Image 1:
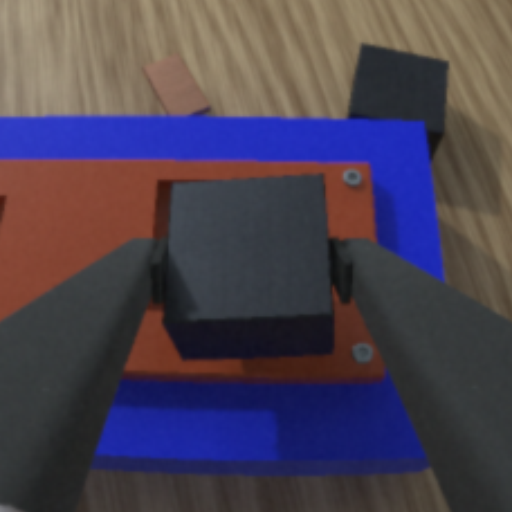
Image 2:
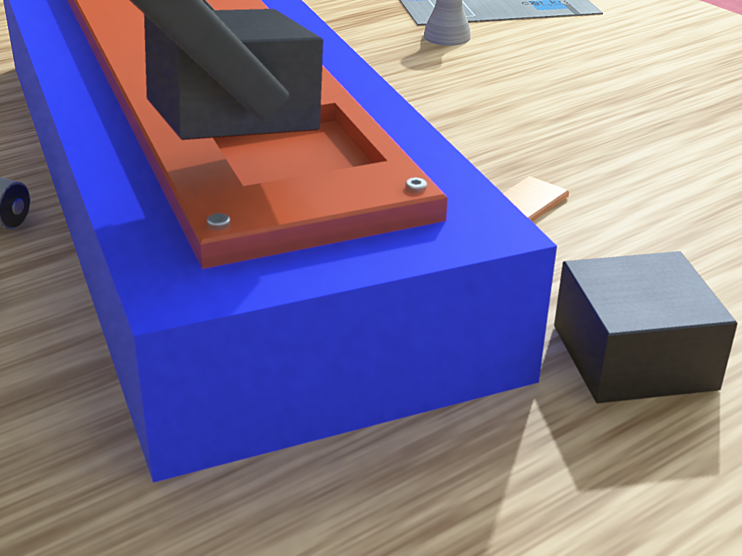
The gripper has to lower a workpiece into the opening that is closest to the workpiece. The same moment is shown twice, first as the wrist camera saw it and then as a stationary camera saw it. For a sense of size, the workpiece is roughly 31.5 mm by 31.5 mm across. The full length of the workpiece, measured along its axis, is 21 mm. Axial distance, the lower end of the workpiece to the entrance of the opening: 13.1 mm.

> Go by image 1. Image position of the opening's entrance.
(224, 243)

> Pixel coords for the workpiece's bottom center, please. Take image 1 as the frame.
(257, 291)

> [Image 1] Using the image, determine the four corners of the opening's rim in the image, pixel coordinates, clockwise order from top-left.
(157, 179), (296, 181), (298, 314), (146, 311)

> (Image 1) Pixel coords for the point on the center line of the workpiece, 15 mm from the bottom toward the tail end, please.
(250, 258)

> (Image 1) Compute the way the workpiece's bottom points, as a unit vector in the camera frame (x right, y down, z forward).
[0.12, 0.54, 0.83]

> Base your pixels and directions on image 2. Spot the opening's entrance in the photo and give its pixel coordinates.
(292, 141)

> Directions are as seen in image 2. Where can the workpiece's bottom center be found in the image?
(230, 115)

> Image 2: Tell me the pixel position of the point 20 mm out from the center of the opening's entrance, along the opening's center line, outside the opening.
(290, 64)

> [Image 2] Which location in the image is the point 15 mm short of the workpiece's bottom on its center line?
(231, 50)

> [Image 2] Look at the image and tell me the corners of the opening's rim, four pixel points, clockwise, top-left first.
(203, 122), (335, 102), (387, 161), (243, 186)

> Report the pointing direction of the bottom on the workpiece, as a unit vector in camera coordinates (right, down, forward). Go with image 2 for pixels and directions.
[-0.06, 0.91, 0.42]

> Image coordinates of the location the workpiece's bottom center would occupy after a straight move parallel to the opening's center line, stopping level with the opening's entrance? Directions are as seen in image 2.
(233, 166)

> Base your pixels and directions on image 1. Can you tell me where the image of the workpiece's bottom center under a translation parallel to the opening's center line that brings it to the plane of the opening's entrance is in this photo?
(255, 310)

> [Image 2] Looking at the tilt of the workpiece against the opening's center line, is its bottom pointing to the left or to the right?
Left

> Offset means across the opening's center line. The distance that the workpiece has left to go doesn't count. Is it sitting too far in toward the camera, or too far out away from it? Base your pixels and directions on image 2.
Too far in toward the camera

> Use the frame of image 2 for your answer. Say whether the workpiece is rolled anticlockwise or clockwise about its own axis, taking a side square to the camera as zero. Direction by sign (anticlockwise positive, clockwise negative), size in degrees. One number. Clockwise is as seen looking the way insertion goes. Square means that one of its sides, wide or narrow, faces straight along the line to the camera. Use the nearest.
17

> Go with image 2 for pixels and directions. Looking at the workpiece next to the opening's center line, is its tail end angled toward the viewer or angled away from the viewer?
Away

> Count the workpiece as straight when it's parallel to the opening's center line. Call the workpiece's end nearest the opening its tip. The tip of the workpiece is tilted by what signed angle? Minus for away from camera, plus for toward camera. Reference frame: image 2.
+8°

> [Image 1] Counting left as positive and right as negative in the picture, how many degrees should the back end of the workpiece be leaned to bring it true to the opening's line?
-7°

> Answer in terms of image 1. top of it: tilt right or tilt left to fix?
right
